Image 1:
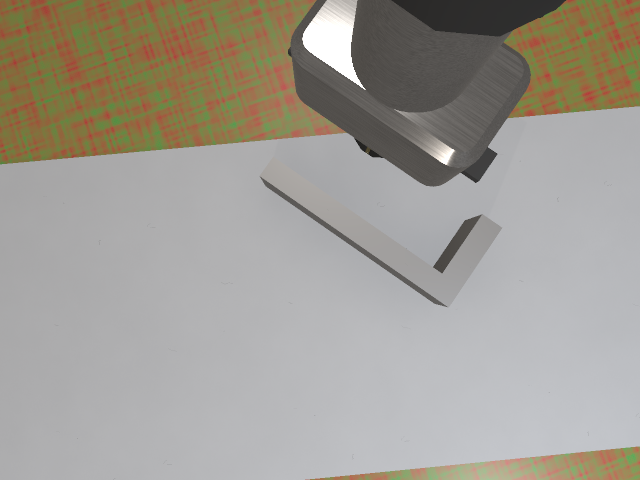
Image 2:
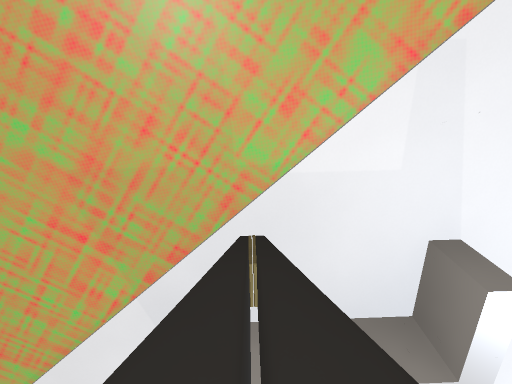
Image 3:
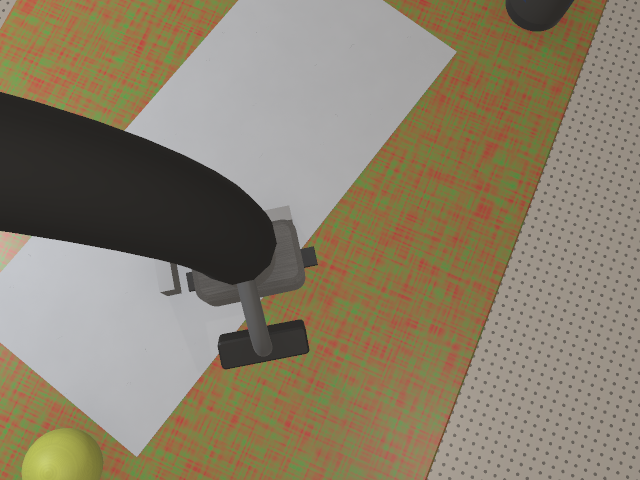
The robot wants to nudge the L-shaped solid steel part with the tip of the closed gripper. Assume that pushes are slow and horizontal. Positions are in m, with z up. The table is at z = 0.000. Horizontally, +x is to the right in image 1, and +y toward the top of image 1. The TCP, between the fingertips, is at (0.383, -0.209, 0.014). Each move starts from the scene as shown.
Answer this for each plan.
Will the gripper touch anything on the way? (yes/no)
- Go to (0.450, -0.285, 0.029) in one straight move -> yes
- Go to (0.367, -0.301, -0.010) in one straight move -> yes
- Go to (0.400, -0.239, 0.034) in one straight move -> no
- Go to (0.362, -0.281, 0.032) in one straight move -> yes
